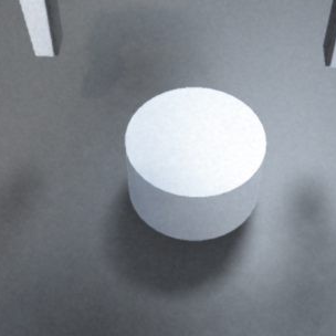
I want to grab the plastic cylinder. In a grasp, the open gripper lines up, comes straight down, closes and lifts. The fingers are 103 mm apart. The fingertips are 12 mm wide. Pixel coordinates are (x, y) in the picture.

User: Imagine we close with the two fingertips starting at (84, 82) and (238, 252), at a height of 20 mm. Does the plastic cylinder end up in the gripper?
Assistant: Yes.
